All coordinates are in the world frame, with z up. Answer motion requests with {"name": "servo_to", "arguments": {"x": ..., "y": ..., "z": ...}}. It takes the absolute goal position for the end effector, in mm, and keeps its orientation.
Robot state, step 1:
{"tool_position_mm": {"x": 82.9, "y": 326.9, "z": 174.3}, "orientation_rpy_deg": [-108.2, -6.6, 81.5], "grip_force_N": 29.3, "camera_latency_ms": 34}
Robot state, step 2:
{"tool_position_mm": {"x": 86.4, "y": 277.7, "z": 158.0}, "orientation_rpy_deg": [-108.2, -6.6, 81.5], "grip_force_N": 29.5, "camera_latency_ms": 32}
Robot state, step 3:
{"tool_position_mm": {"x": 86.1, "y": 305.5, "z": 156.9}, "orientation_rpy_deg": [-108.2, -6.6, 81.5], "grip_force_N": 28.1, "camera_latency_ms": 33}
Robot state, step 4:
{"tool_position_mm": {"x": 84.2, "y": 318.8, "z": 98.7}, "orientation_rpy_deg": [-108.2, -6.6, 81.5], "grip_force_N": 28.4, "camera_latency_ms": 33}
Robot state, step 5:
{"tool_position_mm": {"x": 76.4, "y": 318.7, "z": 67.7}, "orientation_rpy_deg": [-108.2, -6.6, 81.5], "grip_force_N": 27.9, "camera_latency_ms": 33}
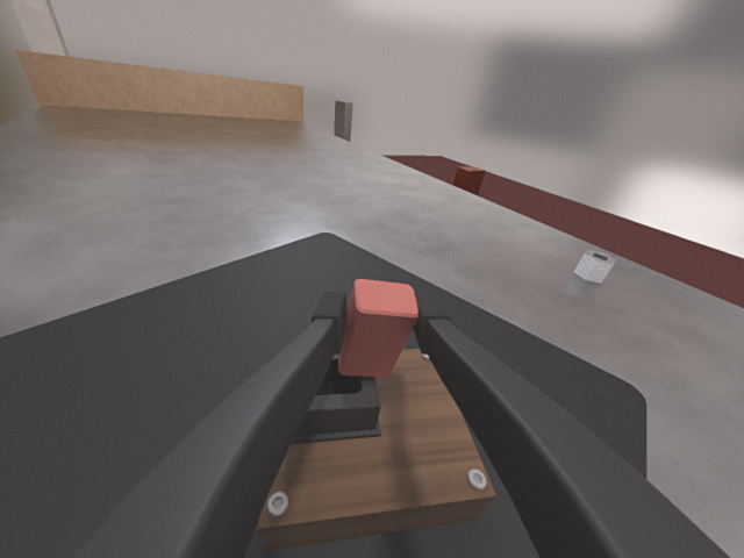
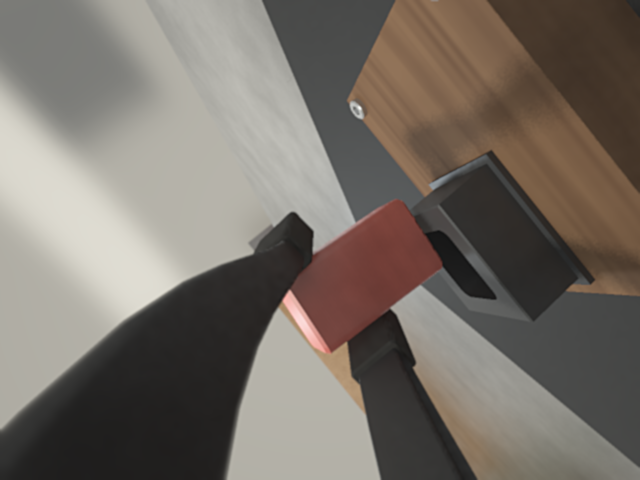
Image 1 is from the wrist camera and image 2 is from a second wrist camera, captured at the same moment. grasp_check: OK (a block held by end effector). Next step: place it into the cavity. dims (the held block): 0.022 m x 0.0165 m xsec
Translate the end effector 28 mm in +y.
{"name": "servo_to", "arguments": {"x": 76.4, "y": 346.7, "z": 67.7}}
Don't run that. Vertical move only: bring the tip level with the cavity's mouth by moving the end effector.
{"name": "servo_to", "arguments": {"x": 76.4, "y": 318.7, "z": 64.9}}
